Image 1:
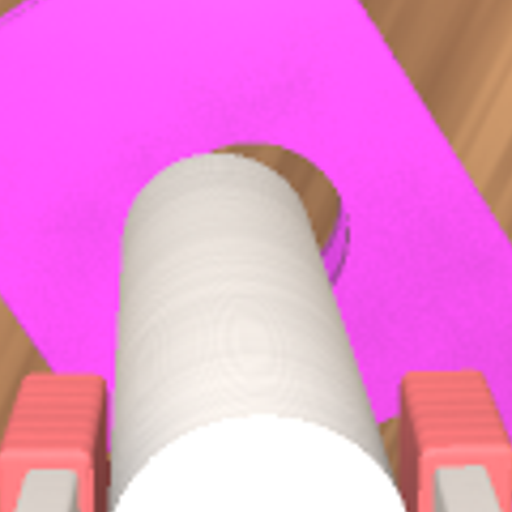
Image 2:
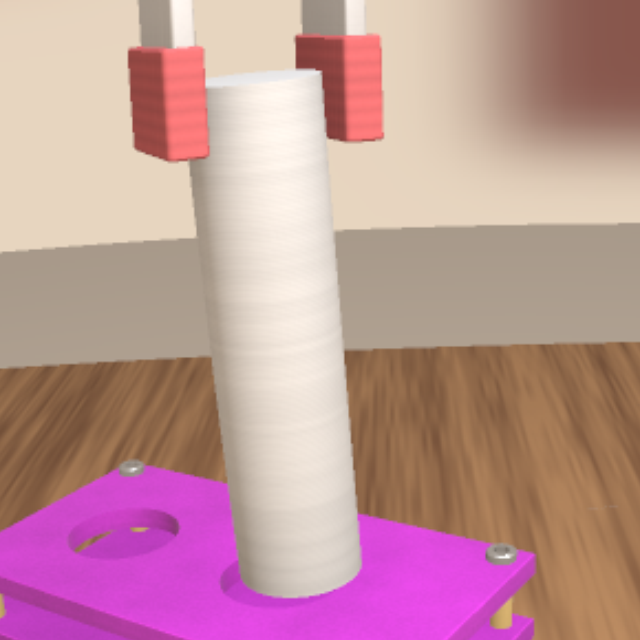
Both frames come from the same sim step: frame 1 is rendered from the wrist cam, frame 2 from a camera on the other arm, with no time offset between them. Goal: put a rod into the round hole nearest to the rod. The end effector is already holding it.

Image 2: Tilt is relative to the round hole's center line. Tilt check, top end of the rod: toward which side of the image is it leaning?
Left
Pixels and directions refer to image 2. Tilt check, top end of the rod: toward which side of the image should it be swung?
Right
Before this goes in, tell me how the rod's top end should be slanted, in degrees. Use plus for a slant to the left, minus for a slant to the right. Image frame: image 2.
-1.7°
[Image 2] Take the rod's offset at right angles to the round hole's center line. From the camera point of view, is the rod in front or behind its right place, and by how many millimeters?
Behind, 2.7 mm
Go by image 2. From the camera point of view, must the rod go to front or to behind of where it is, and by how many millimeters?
To front, 2.7 mm
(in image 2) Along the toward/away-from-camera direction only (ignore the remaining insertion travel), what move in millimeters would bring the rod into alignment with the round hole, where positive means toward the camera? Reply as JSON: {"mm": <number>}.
{"mm": 2.7}
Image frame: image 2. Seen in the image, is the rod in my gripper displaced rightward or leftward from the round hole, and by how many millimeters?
Rightward, 4.1 mm
